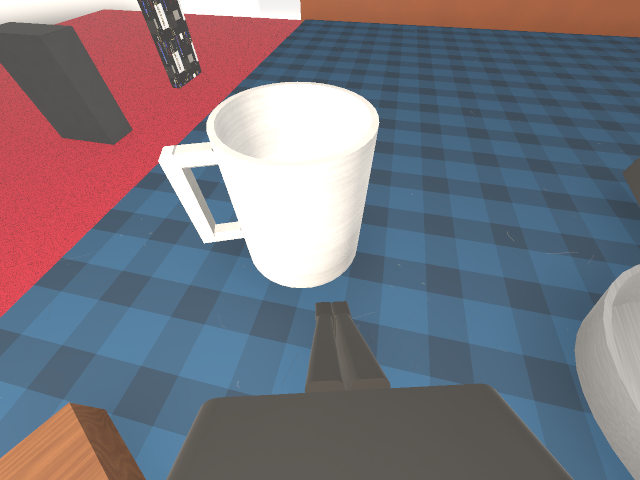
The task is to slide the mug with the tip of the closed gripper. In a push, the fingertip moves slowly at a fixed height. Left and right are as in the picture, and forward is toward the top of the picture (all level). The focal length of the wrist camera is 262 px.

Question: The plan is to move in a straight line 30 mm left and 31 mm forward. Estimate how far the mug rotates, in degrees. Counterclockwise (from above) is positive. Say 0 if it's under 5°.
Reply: -11
